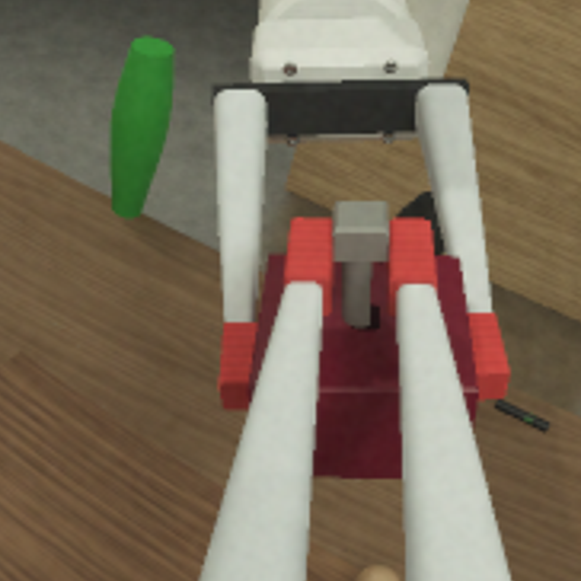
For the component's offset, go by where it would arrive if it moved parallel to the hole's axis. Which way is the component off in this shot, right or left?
It's off to the left.
